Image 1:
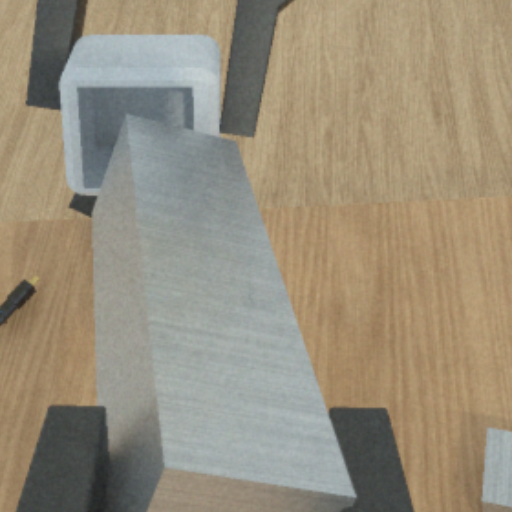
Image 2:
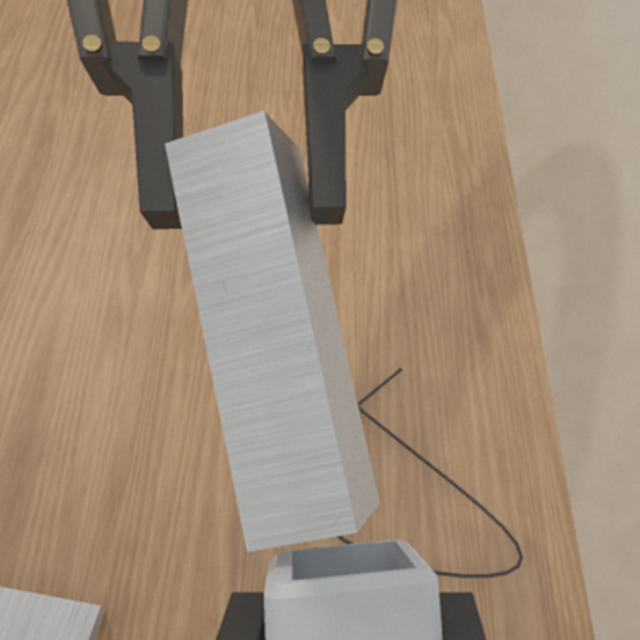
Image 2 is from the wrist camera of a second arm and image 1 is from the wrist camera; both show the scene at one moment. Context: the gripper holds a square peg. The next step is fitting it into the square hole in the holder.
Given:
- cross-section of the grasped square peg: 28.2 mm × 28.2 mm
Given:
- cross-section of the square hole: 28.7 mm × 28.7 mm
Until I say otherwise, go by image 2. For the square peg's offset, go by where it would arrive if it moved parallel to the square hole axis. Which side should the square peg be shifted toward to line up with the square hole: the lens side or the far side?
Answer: the lens side
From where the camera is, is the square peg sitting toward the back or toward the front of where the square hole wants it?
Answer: back
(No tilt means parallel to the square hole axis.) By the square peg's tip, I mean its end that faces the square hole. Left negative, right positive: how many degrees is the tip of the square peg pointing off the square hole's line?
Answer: 9°
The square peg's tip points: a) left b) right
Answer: b
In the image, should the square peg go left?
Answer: No
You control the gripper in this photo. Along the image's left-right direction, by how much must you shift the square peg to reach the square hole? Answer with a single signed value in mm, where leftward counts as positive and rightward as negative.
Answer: -7 mm
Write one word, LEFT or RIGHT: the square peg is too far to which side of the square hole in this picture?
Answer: LEFT
